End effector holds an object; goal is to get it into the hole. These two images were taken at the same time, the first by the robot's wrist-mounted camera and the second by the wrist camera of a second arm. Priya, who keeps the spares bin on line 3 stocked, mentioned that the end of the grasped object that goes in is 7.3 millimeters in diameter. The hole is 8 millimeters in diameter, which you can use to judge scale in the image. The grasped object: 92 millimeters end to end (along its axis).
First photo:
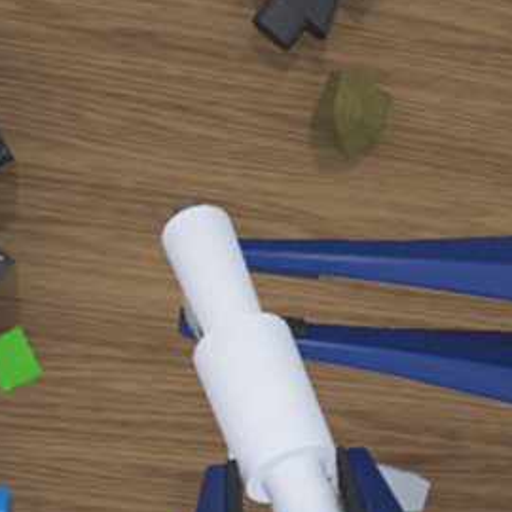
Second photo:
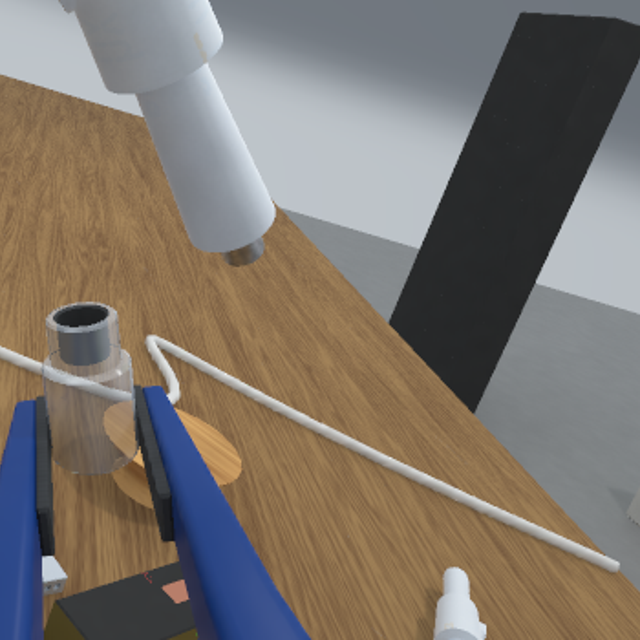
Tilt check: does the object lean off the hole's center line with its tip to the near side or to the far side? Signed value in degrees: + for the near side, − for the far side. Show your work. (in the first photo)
Tip at [188, 212]
50 mm back along its center line: [263, 400]
If it were straight, that would be at [205, 321]
The difference has a component of 102.5 px to the far side
At about 5.23 px/mm, that's 102.5 / 5.23 = 19.6 mm
Its tail end leans asin(19.6 / 50) = 23° that way, so its tip points to the near side
Final answer: 23

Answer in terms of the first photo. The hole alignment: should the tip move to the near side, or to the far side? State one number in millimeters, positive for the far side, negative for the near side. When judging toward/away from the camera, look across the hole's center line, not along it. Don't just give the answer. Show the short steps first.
The first photo: tip at [188, 212], hole at [217, 326]
The second photo: tip at [243, 252], hole at [81, 315]
Let g be the gap along the axis, d the offset away from the first photo's camera, and s the offset to the right in the first photo
s ≈ -2.0 mm
In the first photo it looks -24.8 mm out along the axis: 0.47 g + 0.88 d + 0.01 s = -24.8
In the second photo it looks 7.4 mm out along the axis: 0.92 g - 0.11 d - 0.37 s = 7.4
Solving: g = 3.6 mm, d = -30.1 mm
Final answer: 30.1

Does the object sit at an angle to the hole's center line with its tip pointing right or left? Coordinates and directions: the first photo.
Left
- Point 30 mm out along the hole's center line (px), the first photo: [230, 397]
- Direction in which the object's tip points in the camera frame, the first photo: [-0.32, -0.69, 0.65]
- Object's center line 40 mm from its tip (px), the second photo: [156, 45]
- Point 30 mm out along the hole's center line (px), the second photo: [60, 124]
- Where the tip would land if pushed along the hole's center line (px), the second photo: [244, 272]
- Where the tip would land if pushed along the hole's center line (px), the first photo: [187, 206]

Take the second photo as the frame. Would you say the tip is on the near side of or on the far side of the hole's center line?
Far side

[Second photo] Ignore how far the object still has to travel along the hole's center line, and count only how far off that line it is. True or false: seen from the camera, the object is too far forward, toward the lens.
False
